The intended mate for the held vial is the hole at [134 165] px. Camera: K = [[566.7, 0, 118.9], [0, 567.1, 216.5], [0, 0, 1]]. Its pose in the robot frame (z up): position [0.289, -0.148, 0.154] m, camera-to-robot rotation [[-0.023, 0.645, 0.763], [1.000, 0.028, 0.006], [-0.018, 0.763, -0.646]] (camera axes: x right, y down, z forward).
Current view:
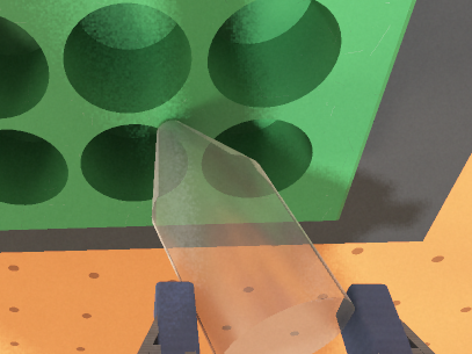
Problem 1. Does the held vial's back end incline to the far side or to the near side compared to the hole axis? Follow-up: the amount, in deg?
2° to the far side

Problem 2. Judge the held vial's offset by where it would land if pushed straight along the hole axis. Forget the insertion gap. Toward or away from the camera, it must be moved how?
Away from the camera

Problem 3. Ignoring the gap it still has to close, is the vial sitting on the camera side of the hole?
Yes

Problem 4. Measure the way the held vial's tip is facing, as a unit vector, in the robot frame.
[0.00, -0.32, -0.95]

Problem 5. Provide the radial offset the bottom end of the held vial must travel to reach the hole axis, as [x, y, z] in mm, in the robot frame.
[13.0, -7.8, 0.0]

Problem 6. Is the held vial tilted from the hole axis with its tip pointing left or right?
left

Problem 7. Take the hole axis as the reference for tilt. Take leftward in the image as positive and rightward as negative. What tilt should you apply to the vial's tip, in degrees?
-19°

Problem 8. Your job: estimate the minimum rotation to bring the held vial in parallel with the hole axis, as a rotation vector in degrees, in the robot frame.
[19, 0, 0]

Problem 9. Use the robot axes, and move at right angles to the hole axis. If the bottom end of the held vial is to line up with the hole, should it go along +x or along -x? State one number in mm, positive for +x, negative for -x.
13.0
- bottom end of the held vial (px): (169, 130)
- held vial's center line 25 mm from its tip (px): (212, 207)
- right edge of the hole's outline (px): (188, 163)
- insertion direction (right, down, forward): [0.02, -0.76, 0.65]
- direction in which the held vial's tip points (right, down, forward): [-0.30, -0.73, 0.61]
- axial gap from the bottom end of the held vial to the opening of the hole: 1.2 mm
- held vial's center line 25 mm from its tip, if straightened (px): (174, 210)
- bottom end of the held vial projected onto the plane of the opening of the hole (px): (169, 127)
